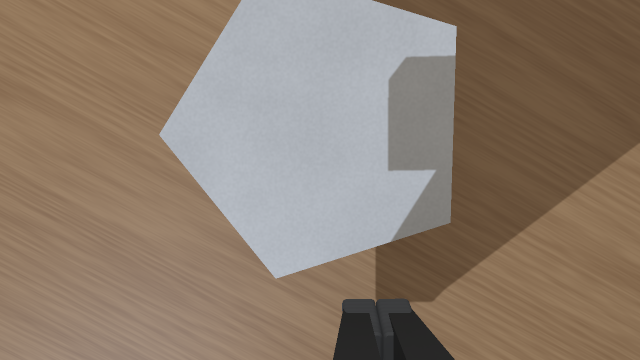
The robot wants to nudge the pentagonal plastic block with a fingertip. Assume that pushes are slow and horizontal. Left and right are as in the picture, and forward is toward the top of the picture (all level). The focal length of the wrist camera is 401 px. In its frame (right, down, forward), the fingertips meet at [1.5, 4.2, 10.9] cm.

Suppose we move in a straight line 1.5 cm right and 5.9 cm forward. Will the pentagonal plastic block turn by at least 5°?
Yes.

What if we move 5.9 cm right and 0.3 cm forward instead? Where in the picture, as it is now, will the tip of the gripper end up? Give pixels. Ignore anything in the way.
[598, 328]
